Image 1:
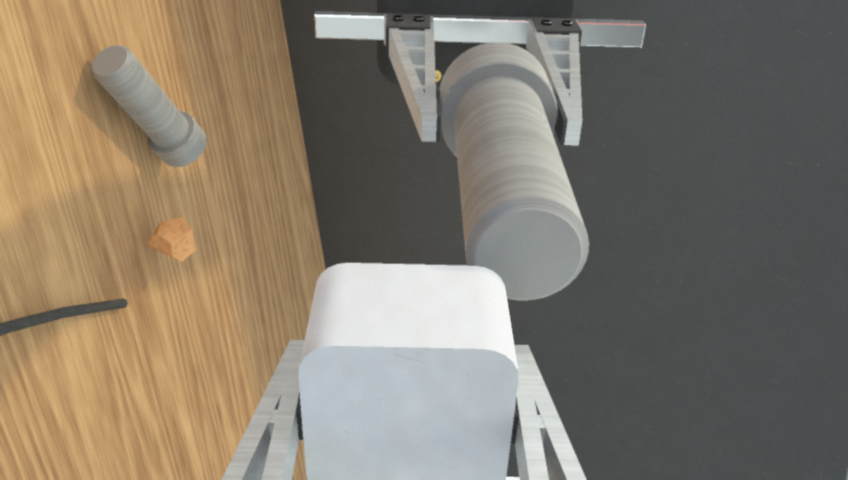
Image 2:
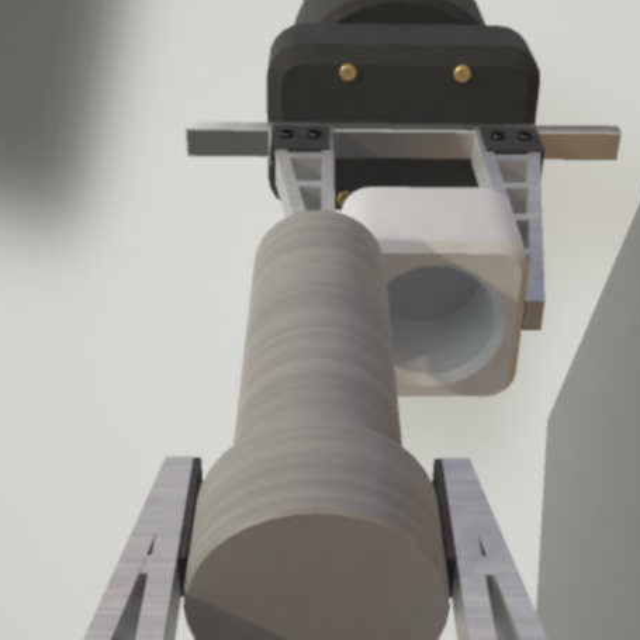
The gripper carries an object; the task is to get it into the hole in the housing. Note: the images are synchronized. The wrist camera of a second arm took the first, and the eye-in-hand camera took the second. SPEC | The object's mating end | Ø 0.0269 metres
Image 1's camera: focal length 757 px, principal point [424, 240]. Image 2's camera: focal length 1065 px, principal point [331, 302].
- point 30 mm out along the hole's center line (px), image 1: [412, 260]
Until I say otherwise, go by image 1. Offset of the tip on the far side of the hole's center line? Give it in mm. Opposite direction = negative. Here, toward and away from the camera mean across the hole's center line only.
-15
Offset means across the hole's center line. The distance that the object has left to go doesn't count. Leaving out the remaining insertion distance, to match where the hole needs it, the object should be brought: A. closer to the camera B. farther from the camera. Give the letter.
B
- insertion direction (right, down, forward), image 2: [-0.01, -0.52, 0.85]
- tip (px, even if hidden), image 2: [319, 263]
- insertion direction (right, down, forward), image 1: [0.00, 0.53, -0.85]
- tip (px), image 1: [528, 256]
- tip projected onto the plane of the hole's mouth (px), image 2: [319, 251]
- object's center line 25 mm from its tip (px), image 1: [516, 199]
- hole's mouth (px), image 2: [432, 326]
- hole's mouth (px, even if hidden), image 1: [410, 335]
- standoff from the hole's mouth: 5 mm
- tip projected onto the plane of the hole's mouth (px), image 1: [530, 269]
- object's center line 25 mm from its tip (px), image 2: [318, 329]
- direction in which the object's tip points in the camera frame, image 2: [-0.01, -0.52, 0.85]
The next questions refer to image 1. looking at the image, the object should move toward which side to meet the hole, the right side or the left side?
the left side
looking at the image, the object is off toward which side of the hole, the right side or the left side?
the right side
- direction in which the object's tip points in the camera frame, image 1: [0.00, 0.53, -0.85]
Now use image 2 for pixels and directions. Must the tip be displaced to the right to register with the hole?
yes
